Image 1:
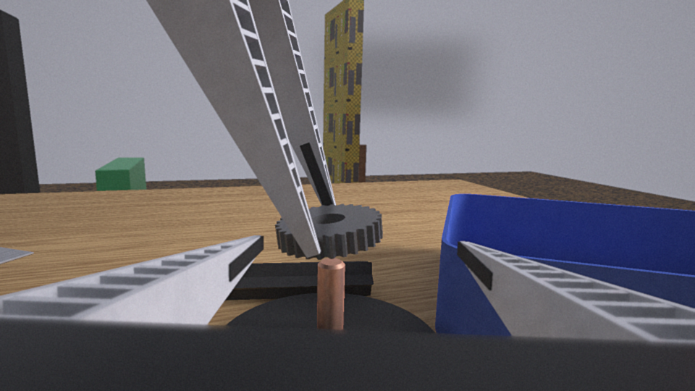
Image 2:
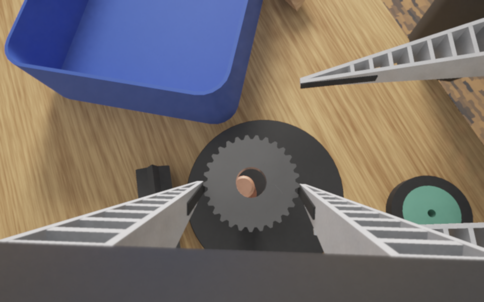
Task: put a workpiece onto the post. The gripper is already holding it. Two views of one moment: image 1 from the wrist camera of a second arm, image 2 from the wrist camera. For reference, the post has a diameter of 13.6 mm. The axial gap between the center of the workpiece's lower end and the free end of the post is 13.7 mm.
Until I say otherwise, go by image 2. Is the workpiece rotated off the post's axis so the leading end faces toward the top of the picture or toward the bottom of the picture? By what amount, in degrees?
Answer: 6° up
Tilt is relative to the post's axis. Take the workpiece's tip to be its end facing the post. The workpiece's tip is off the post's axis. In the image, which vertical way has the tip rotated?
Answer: Up
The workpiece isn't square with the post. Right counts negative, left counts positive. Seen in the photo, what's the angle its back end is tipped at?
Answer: -3°
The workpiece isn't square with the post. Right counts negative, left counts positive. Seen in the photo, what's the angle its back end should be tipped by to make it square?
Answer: 3°
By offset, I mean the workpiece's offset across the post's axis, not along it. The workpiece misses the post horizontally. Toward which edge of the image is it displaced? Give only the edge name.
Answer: right
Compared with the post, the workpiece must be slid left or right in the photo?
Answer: Left
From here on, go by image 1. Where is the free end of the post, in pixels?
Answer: (331, 261)
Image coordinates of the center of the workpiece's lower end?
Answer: (330, 238)
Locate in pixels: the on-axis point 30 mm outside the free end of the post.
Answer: (332, 202)
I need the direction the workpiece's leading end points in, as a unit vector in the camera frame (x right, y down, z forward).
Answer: [0.08, 0.97, 0.24]
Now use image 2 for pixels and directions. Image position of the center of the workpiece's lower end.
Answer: (251, 183)
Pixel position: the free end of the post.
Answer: (243, 186)
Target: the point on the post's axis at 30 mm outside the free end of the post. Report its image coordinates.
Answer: (238, 178)
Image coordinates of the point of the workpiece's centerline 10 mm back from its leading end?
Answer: (251, 182)
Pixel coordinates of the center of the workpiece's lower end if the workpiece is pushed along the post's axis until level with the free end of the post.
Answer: (252, 186)
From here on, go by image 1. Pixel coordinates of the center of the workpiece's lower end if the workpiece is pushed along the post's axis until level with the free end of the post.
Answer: (329, 265)
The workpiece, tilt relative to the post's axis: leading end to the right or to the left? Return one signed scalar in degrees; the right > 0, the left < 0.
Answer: 6
